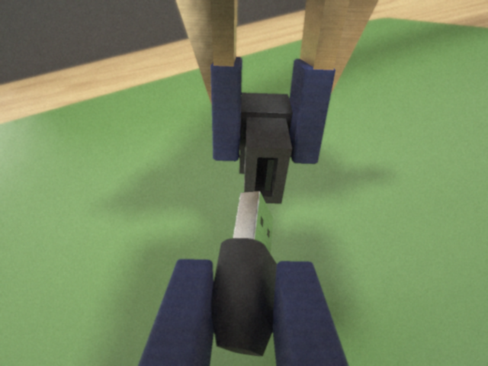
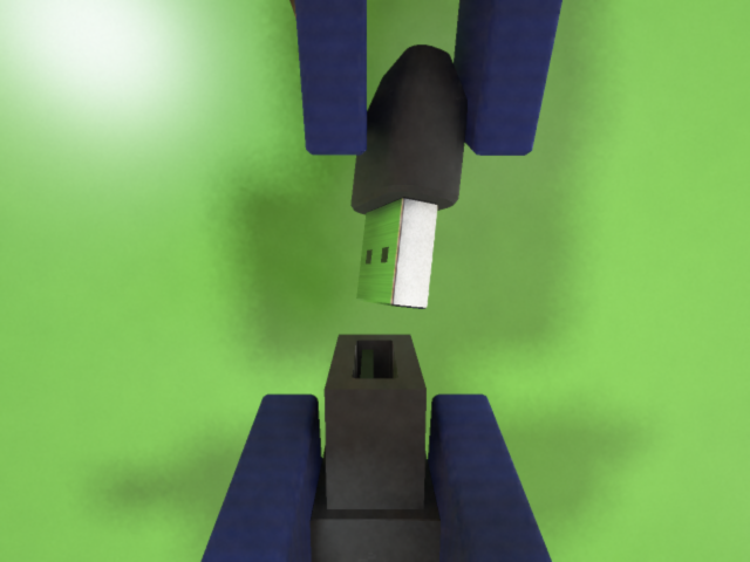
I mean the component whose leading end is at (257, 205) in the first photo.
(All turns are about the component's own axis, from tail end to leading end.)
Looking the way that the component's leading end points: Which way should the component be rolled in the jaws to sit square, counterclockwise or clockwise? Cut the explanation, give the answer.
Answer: clockwise

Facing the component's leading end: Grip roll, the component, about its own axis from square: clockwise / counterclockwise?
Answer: clockwise

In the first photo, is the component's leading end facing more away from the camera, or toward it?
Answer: away
